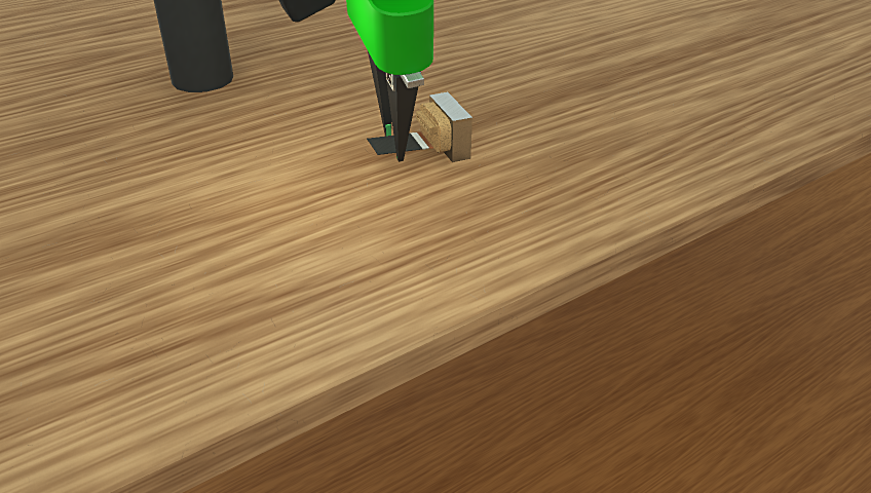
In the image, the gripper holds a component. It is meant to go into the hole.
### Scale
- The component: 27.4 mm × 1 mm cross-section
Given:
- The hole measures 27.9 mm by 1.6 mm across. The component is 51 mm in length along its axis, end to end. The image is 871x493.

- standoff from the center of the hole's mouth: 1.2 mm
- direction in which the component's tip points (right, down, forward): [0.91, -0.17, 0.39]
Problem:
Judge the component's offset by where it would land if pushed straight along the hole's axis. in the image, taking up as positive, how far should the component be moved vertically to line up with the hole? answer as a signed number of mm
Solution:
+14.8 mm
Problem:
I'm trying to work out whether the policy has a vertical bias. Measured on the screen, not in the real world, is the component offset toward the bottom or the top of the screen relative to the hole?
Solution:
Bottom
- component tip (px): (426, 139)
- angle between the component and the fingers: 80 degrees
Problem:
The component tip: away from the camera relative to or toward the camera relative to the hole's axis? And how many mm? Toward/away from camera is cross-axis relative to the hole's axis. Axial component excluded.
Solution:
Can't tell exactly from this view: somewhere between 9.0 mm toward and 3.0 mm away. I'd look again from closer, or from another side.
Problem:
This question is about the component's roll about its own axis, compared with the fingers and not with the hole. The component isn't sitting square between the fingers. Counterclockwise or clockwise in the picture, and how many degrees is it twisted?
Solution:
Counterclockwise, 8°
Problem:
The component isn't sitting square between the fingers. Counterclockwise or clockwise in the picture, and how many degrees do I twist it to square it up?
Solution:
Clockwise, 8°
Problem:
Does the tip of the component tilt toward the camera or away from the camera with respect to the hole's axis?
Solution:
away
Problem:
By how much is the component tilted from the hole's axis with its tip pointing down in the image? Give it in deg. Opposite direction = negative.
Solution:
+3
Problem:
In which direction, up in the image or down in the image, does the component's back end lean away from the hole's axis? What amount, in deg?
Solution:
3 degrees up
